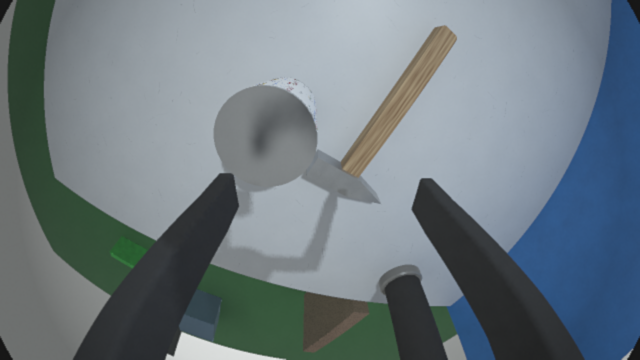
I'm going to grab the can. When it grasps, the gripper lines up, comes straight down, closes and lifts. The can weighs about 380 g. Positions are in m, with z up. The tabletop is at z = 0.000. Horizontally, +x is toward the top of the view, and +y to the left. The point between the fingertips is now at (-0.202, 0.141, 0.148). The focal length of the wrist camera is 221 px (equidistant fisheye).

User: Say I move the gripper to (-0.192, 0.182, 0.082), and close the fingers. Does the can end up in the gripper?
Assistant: Yes

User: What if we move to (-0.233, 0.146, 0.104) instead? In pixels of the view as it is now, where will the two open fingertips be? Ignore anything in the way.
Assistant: (253, 195) and (381, 197)

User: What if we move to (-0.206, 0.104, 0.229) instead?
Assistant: (289, 347) and (532, 295)

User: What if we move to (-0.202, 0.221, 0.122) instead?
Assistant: (156, 173) and (284, 175)

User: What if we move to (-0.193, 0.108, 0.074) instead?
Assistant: (300, 134) and (417, 140)

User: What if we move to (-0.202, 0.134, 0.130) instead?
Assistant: (255, 176) and (414, 180)

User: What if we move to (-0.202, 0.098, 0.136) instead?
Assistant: (312, 180) and (460, 183)

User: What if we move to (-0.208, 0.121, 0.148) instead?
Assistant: (270, 199) and (439, 201)

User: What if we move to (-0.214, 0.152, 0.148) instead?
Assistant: (222, 207) and (394, 211)
